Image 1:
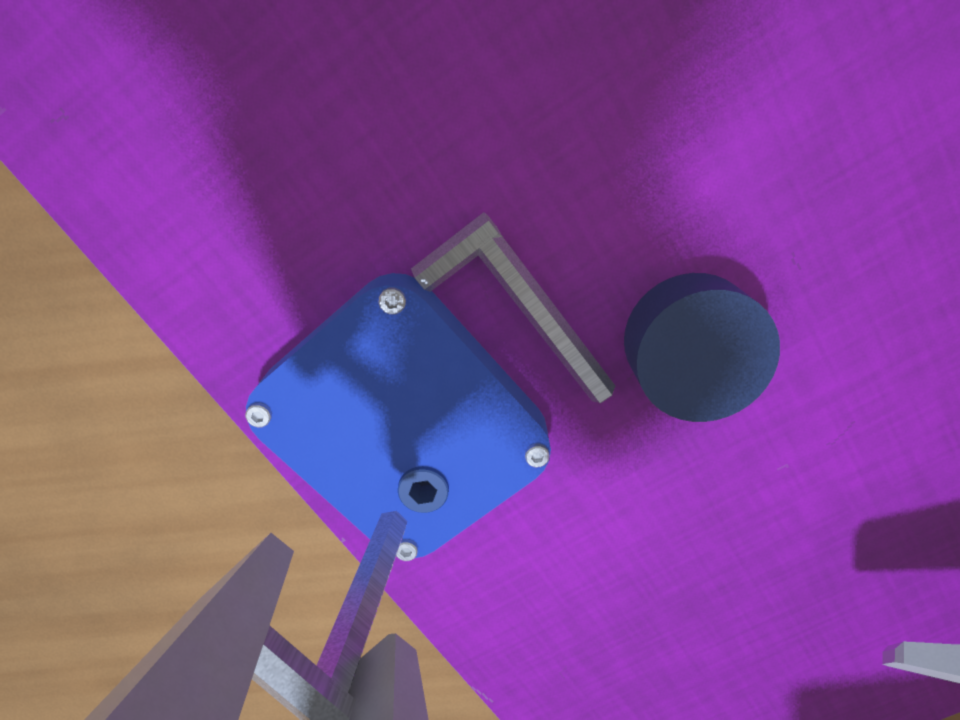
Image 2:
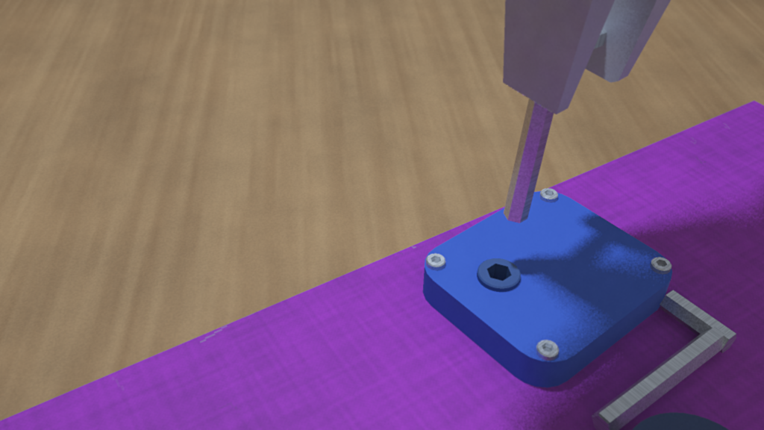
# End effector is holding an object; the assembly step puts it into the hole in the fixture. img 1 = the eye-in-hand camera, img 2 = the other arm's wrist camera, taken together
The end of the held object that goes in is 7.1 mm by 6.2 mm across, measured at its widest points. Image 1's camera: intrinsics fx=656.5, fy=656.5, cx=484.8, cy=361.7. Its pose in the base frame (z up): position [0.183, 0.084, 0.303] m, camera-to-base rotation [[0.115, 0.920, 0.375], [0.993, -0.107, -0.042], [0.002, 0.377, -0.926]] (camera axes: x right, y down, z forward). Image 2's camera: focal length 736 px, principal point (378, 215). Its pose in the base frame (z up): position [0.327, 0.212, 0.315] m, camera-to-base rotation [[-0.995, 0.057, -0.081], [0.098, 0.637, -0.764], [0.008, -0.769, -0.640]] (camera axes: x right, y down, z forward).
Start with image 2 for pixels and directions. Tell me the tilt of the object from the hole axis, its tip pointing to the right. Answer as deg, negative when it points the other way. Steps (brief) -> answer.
Tip at (515, 217)
30 mm back along its center line: (536, 126)
If it were straight, that would be at (529, 130)
The difference has a component of 6.5 px to the right
At about 3.82 px/mm, that's 6.5 / 3.82 = 1.7 mm
Its rear end leans asin(1.7 / 30) = 3° that way, so its tip points to the left
Answer: -3
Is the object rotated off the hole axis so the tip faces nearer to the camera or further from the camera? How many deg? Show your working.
Tip at (515, 217)
30 mm back along its center line: (536, 126)
If it were straight, that would be at (529, 130)
The difference has a component of 5.5 px further from the camera
At about 2.02 px/mm, that's 5.5 / 2.02 = 2.7 mm
Its rear end leans asin(2.7 / 30) = 5° that way, so its tip points nearer to the camera
Answer: 5 deg nearer
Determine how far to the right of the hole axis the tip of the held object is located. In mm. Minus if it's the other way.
2.1
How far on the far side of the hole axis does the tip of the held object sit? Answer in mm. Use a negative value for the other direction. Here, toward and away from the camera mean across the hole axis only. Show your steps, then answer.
Image 2: tip at (515, 217), hole at (499, 272)
Image 1: tip at (393, 522), hole at (422, 492)
Let g be the gap along the axis, d the offset away from image 2's camera, and s the offset to the right in image 2
s ≈ 2.1 mm
In image 2 it looks 16.5 mm out along the axis: 0.73 g + 0.69 d = 16.5
In image 1 it looks -5.7 mm across the axis (right is positive): -1.0 d + 0.06 s = -5.7
Solving: g = 17.1 mm, d = 5.8 mm
Answer: 5.8
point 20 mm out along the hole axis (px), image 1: (415, 542)
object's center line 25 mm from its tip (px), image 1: (366, 592)
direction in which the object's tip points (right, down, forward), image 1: [0.07, -0.31, 0.95]
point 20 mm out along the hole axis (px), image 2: (507, 221)
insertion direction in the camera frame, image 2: [-0.01, 0.77, 0.64]
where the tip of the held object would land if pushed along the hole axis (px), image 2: (508, 260)
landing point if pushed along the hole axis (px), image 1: (401, 481)
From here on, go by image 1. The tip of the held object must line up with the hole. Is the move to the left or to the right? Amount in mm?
5.7 mm right
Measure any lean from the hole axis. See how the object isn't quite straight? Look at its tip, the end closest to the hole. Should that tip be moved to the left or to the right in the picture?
Left
